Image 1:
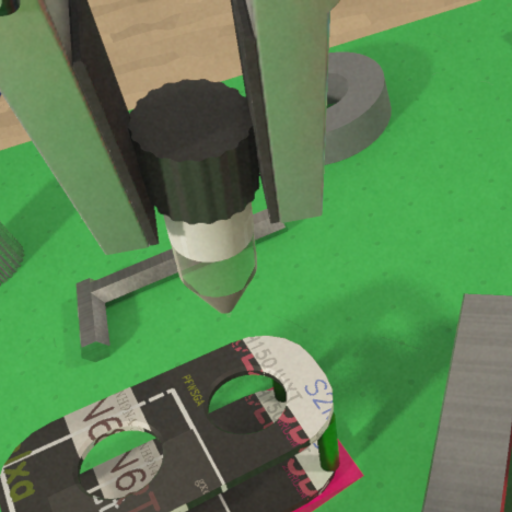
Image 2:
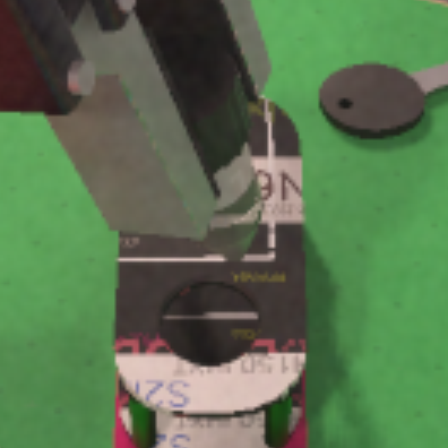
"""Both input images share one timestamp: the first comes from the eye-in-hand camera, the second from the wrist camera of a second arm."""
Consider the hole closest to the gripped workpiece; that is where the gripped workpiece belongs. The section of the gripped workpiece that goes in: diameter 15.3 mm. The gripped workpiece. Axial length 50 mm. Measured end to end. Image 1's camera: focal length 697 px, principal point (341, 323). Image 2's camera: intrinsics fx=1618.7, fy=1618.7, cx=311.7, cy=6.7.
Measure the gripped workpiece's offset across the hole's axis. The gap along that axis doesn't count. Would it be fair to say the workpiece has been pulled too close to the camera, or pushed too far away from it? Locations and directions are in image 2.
pulled
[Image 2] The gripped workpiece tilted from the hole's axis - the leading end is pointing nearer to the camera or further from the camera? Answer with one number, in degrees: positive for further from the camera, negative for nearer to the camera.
-1
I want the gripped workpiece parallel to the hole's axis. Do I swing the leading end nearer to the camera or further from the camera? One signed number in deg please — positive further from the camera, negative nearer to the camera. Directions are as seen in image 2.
1
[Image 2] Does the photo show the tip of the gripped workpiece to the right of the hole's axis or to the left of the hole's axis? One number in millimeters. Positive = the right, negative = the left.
4
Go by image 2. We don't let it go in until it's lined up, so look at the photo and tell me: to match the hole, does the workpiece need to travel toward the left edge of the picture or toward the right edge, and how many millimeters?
Toward the left edge, 4 mm
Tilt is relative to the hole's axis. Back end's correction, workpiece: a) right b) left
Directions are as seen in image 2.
a
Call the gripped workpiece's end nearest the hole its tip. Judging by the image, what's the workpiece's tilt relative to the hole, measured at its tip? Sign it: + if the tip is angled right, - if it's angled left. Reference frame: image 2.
11°
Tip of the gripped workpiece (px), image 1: (225, 306)
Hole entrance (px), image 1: (246, 398)
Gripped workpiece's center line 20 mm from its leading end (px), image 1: (214, 244)
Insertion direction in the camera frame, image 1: [0.05, 0.70, 0.72]
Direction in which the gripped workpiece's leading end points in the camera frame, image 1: [-0.03, 0.56, 0.83]
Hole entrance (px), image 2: (210, 320)
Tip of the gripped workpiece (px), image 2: (235, 252)
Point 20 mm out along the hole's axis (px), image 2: (210, 264)
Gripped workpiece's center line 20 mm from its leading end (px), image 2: (213, 188)
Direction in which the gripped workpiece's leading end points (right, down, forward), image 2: [0.15, 0.66, 0.74]
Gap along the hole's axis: 26 mm
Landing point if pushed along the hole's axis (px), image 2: (233, 326)
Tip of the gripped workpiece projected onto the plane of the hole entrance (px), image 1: (244, 383)
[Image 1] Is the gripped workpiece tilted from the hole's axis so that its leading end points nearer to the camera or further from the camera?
Further
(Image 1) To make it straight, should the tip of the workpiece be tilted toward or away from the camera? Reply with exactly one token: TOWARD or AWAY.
TOWARD
